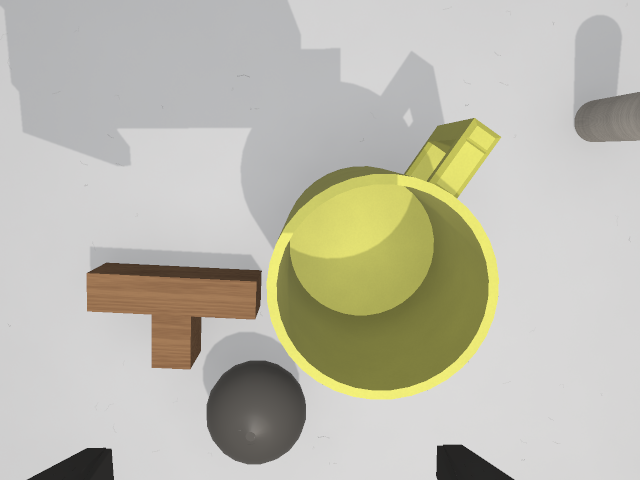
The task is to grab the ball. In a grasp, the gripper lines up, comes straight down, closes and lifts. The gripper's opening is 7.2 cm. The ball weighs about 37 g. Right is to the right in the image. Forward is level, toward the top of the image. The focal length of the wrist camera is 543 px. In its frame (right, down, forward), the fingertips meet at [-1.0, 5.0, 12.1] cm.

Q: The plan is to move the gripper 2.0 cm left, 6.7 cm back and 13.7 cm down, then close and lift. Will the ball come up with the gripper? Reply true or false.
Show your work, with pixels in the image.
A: Open fingertips: [183, 431] and [329, 430]
Their height above the table: 2.9 cm
Way in: clear.
The fingers overlap it by 1.9 cm from their tips.
Width at the pads: 4.6 cm
Once gripped, the pads press on it about 20° from head-on.
Weight: about 37 g
Center of mass: [256, 410], 0.8 cm horizontally from the middle of where it's gripped
The pads can hold that.
Answer: true

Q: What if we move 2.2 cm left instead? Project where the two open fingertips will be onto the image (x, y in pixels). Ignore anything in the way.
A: [13, 463] and [337, 460]

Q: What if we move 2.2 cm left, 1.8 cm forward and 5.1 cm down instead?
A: [98, 315] and [330, 313]

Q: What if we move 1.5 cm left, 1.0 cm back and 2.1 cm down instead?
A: [89, 452] and [361, 450]

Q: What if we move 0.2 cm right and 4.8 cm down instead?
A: [175, 376] and [408, 374]

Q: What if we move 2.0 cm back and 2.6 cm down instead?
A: [152, 478] and [413, 475]

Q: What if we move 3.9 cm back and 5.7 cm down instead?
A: [182, 475] and [395, 473]
